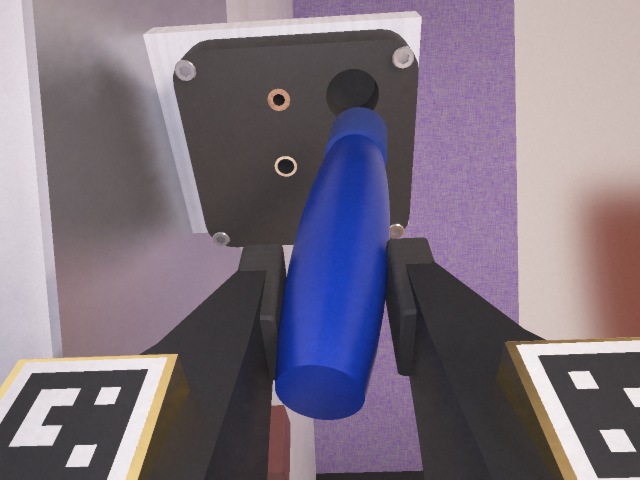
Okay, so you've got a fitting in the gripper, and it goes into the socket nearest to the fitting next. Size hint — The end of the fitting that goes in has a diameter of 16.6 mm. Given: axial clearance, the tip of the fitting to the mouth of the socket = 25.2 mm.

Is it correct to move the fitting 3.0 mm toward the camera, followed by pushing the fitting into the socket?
No. Swing the fitting's rear end 8° right, pivoting on its leading end. Then make that move, and push it straight in.
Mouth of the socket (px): (352, 95)
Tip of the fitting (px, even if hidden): (359, 133)
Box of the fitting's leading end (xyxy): [332, 107, 386, 157]
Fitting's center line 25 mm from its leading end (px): (352, 176)
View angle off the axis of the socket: 18°
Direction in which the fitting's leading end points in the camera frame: [0.14, -0.60, 0.79]
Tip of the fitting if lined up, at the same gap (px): (357, 123)
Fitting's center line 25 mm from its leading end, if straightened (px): (366, 172)
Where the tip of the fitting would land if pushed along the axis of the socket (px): (353, 104)
